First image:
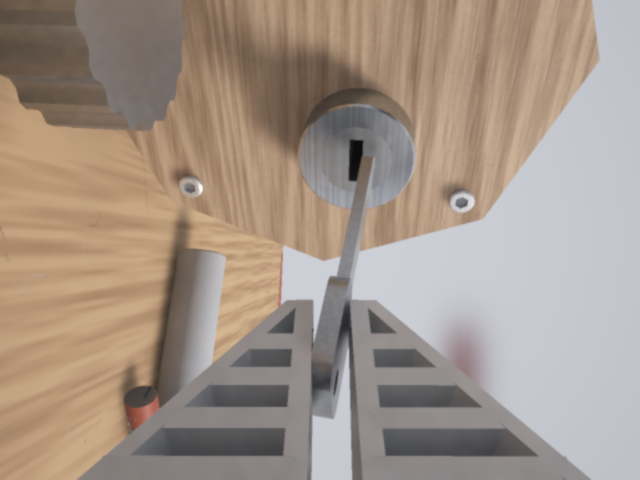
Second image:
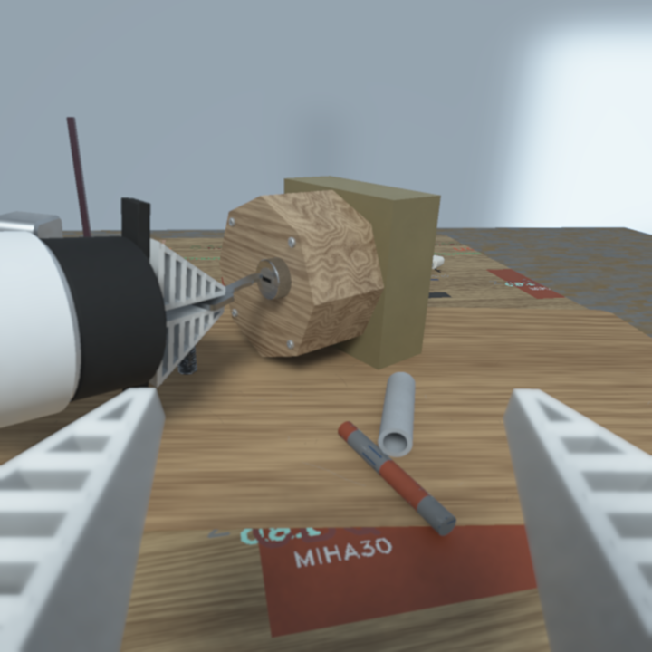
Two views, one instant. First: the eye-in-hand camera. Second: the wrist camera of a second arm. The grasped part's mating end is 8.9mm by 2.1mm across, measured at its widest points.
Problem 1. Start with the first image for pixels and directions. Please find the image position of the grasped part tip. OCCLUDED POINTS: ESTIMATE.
[369, 161]

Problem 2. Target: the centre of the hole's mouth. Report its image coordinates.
[355, 161]

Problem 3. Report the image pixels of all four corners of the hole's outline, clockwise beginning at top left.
[349, 139], [363, 140], [361, 181], [348, 180]

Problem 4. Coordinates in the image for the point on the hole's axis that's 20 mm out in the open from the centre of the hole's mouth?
[348, 214]

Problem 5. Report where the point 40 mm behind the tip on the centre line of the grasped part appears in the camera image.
[333, 344]

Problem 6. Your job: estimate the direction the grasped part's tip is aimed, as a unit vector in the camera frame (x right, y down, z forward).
[0.19, -0.79, 0.58]

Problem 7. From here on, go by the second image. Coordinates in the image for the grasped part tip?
[260, 275]

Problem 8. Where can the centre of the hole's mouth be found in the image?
[266, 279]

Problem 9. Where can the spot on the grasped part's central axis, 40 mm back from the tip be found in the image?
[213, 299]

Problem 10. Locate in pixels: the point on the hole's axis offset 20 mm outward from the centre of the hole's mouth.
[237, 285]

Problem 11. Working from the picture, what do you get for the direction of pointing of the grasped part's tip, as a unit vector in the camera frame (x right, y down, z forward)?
[0.53, -0.39, 0.75]

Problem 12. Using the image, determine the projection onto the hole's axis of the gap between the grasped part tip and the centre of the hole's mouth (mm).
3.1 mm

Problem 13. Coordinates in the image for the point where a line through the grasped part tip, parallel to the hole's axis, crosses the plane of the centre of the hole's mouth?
[265, 274]

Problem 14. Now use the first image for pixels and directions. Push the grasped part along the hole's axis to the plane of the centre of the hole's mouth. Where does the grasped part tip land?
[370, 154]

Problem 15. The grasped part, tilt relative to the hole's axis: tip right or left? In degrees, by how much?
Right, 4.3°

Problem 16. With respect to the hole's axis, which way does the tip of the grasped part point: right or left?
Right

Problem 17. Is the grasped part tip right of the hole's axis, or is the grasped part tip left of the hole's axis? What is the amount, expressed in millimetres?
Right, 2.8 mm

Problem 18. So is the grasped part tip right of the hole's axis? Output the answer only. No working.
Yes

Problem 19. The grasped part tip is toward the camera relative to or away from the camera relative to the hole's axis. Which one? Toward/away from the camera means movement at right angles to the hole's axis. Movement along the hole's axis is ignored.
Toward

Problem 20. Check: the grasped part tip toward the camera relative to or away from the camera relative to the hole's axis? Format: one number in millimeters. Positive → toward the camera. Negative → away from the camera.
1.8

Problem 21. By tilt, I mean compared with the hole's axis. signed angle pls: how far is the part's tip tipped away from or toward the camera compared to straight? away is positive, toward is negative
-17.9°

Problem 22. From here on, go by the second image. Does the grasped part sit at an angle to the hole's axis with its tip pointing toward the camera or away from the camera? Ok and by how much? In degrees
Away, 14.9°
